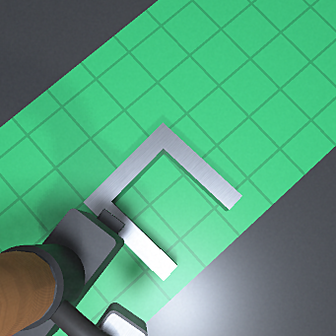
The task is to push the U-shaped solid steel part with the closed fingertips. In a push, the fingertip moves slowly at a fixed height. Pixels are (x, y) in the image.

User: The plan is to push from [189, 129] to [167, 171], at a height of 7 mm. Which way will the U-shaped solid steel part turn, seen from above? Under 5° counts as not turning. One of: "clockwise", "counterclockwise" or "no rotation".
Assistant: no rotation
